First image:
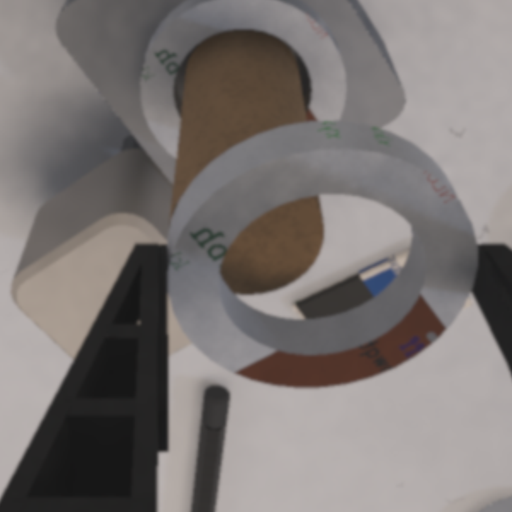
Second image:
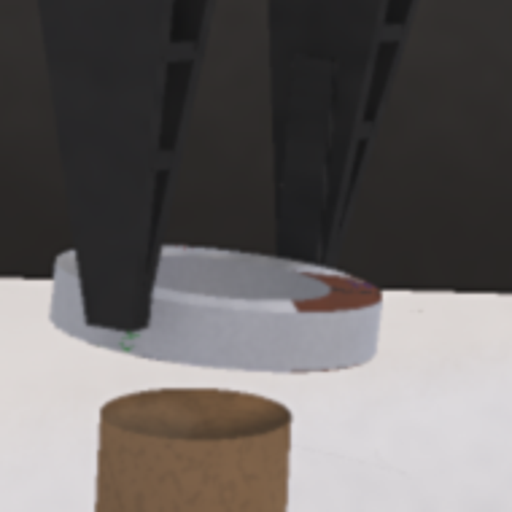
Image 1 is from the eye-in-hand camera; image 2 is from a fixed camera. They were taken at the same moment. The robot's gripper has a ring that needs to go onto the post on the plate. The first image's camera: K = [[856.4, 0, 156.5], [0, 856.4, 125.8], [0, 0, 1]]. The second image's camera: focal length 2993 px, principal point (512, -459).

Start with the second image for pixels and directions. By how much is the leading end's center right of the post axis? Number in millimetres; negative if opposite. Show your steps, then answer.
Leading end at (213, 335), post at (196, 413)
Gap along the axis ≈ 7.0 mm
Pushed straight on, it lands at (210, 392)
Its miss has a component of 13.0 px right
Scale that way ≈ 8.26 px/mm
Offset = 13.0 / 8.26 = 1.6 mm
Final answer: 1.6
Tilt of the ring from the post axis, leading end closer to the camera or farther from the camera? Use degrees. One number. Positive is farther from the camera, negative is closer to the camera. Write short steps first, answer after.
Leading end at (213, 335)
10 mm back along its center line: (223, 253)
If it were straight, that would be at (217, 253)
The difference has a component of 1.0 px farther from the camera
At about 1.8 px/mm, that's 1.0 / 1.8 = 0.6 mm
Its rear end leans asin(0.6 / 10) = 3° that way, so its leading end points closer to the camera
Final answer: -3
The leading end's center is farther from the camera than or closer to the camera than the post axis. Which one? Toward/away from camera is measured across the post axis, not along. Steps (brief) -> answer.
The second image: leading end at (213, 335), post at (196, 413)
The first image: leading end at (312, 245), post at (245, 233)
Let g be the gap along the axis, d the offset away from the second image's camera, and s the offset to the right in the second image
s ≈ 1.6 mm
In the second image it looks 9.2 mm out along the axis: 0.96 g + 0.26 d = 9.2
In the first image it looks 9.2 mm across the axis (right is positive): 0.9 d + 0.44 s = 9.2
Solving: g = 7.0 mm, d = 9.4 mm
Final answer: Farther
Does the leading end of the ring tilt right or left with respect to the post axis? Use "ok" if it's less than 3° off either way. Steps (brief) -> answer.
Leading end at (213, 335)
10 mm back along its center line: (223, 253)
If it were straight, that would be at (217, 253)
The difference has a component of 6.5 px right
At about 8.13 px/mm, that's 6.5 / 8.13 = 0.8 mm
Its rear end leans asin(0.8 / 10) = 5° that way, so its leading end points left
Final answer: Left
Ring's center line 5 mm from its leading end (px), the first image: (319, 269)
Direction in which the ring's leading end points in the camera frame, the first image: [-0.01, -0.51, 0.86]
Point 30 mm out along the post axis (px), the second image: (208, 162)
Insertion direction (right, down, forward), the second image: [-0.05, 1.00, -0.02]
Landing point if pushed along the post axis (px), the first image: (308, 217)
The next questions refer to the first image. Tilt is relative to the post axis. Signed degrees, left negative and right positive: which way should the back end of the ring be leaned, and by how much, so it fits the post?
-5°
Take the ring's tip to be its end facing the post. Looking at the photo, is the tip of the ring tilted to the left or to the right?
To the left.
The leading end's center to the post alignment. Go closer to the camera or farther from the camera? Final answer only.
Farther
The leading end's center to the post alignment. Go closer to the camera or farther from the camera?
Farther
